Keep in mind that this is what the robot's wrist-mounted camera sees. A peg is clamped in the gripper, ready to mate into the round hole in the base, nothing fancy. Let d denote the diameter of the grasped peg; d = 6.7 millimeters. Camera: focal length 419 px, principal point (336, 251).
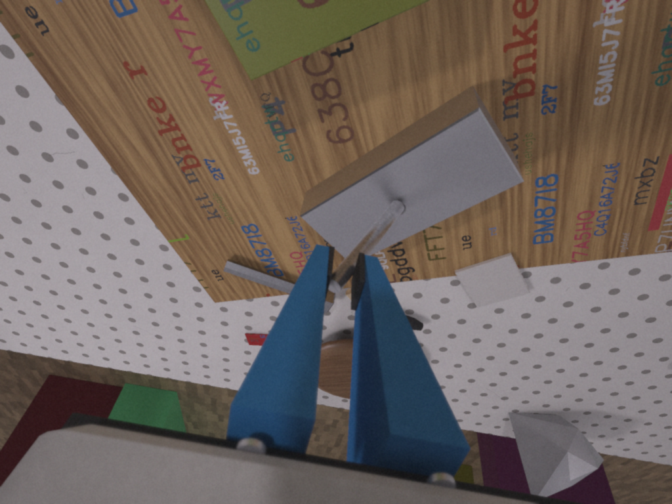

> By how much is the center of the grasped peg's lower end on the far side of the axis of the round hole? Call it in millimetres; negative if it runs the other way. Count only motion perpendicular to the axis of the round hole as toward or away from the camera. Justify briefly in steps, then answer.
Tip at (397, 206), round hole at (397, 208)
Gap along the axis ≈ 1.5 mm
Pushed straight in, it lands at (397, 204)
Its miss has a component of 4.2 px toward the camera
Scale that way ≈ 1.63 px/mm
Offset = 4.2 / 1.63 = 2.6 mm
Answer: -2.6
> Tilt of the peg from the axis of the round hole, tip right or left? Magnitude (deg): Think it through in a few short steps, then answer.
Tip at (397, 206)
50 mm back along its center line: (348, 267)
If it were straight, that would be at (397, 286)
The difference has a component of 49.4 px left
At about 2.54 px/mm, that's 49.4 / 2.54 = 19.4 mm
Its rear end leans asin(19.4 / 50) = 23° that way, so its tip points right
Answer: right, 23°
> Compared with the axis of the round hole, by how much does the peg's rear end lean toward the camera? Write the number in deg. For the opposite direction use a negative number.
8
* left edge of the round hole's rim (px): (390, 208)
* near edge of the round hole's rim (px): (397, 203)
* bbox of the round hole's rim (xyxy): [390, 203, 404, 214]
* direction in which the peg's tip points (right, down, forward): [0.49, -0.55, 0.67]
